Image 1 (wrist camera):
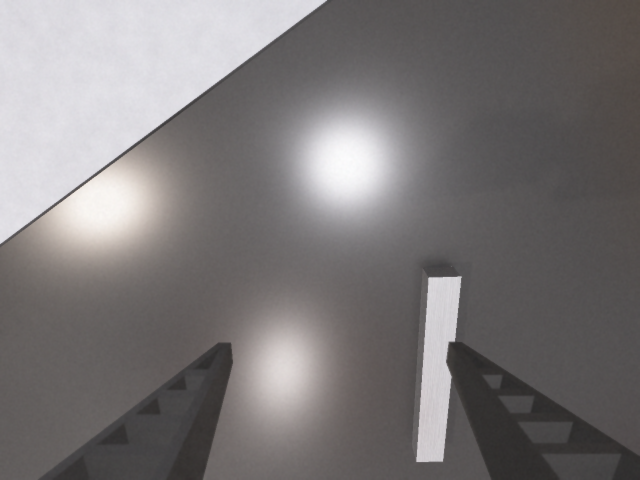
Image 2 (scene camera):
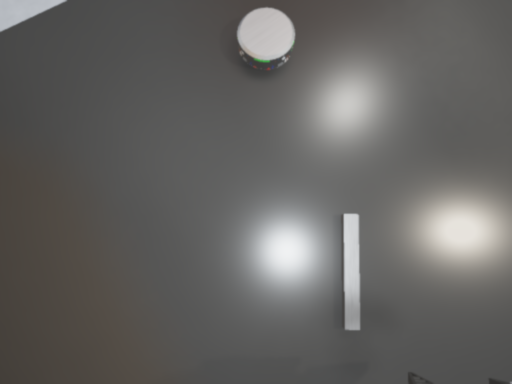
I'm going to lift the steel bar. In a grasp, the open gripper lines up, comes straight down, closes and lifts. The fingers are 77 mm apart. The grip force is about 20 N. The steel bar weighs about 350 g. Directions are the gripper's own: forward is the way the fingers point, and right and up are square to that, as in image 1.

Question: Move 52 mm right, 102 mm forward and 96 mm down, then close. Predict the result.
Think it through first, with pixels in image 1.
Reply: Open fingertips: (349, 376) and (460, 376)
Their height above the table: 11 mm
Way in: clear.
The fingers overlap it by 4 mm from their tips.
Width at the pads: 19 mm
Once gripped, the pads press on it head-on.
Weight: about 350 g
Center of mass: (433, 371), 2 mm horizontally from the middle of where it's gripped
The pads can hold that.
Answer: It's held firmly, and lifts cleanly.

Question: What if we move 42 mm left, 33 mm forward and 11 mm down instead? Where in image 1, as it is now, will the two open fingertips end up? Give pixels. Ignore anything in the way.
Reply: (156, 326) and (328, 326)

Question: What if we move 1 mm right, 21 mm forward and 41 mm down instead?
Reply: (252, 400) and (424, 399)
